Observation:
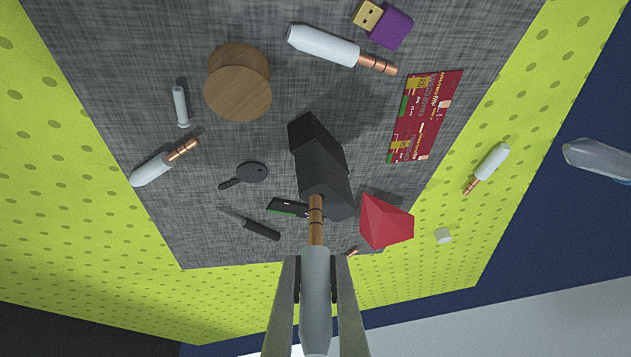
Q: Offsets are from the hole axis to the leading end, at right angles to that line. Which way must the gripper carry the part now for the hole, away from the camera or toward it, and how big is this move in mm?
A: Away from the camera, 24.9 mm.
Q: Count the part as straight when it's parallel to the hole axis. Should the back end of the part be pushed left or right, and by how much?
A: Right, 8°
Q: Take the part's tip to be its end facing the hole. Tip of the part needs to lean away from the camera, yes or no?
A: No
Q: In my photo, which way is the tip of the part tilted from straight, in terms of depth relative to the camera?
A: Away from the camera
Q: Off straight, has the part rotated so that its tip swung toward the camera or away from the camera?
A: Away from the camera
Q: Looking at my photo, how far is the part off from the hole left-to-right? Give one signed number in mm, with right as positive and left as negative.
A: -1.7 mm
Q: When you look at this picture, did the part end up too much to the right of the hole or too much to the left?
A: left
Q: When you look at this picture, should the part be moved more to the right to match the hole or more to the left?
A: right
